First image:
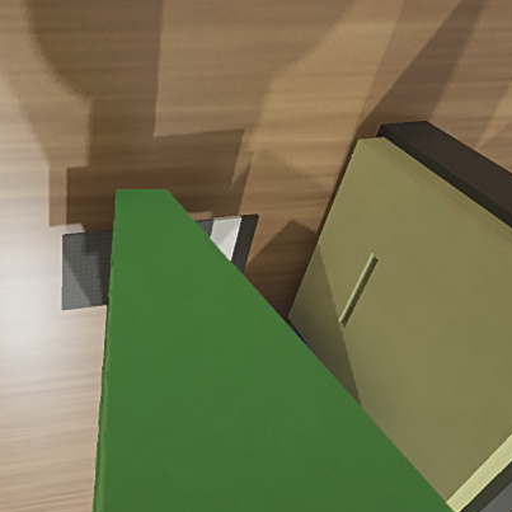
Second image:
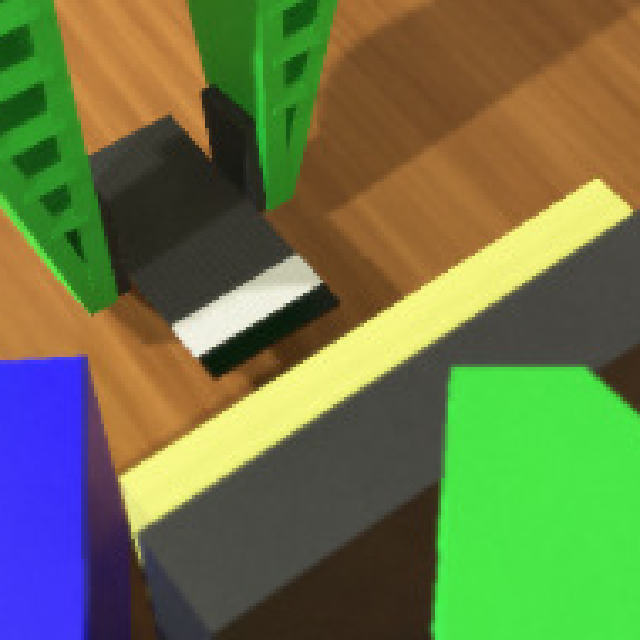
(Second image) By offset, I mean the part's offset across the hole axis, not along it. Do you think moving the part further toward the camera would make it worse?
No

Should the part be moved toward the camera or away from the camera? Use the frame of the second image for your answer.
toward the camera

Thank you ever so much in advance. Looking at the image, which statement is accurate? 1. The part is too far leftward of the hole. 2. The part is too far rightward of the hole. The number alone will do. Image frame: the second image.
2

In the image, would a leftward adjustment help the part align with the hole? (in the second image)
Yes
